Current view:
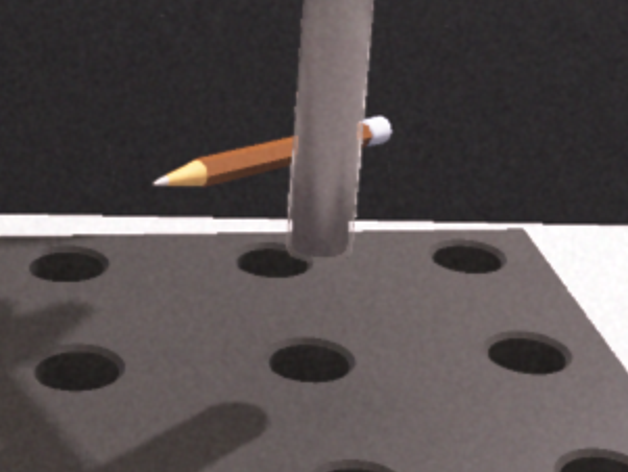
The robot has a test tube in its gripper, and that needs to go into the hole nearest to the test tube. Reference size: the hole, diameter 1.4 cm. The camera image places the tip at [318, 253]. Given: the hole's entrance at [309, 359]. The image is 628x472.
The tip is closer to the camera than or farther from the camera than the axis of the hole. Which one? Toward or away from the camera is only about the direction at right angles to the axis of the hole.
closer

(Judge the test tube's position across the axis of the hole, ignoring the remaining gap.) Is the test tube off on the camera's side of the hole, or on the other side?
the camera's side

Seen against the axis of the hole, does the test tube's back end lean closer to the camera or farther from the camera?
farther

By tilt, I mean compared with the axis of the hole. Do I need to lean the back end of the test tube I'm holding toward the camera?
Yes.
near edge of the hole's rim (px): [307, 379]
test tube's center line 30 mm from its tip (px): [332, 72]
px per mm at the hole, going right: 5.8
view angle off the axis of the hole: 61 deg
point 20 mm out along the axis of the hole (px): [317, 254]
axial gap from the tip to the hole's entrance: 22 mm
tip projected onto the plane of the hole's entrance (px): [309, 370]
